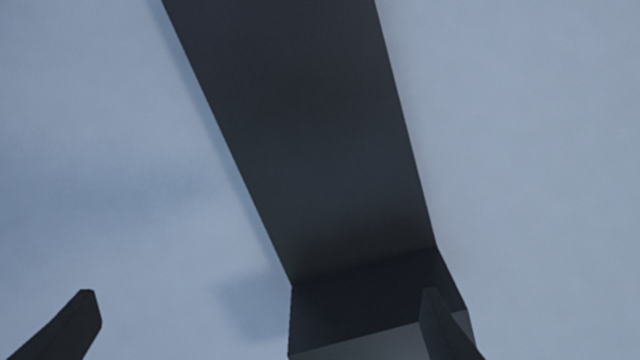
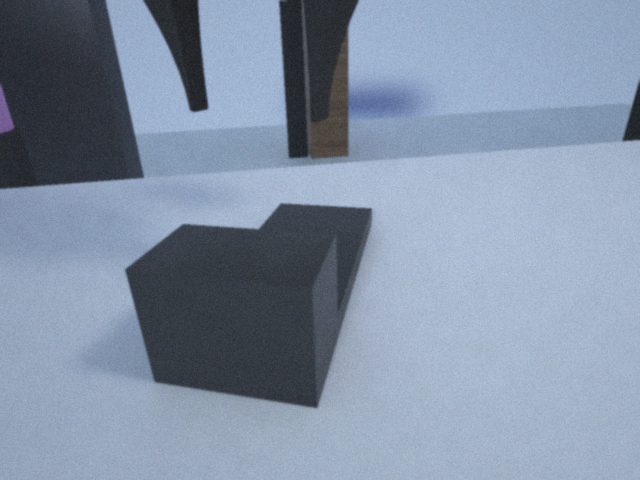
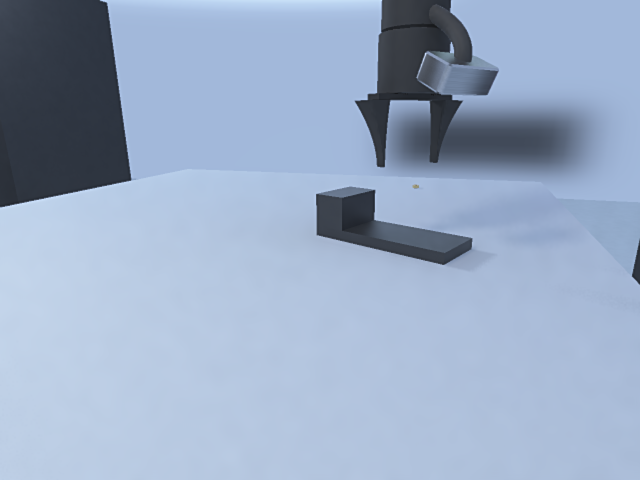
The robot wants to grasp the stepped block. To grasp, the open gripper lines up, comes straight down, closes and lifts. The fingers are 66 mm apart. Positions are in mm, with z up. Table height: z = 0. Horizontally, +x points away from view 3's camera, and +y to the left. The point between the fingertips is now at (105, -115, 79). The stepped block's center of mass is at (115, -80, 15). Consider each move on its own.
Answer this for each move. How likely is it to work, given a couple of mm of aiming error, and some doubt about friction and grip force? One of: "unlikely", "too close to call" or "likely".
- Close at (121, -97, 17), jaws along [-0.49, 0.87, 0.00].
unlikely
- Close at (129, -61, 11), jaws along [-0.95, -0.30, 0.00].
too close to call
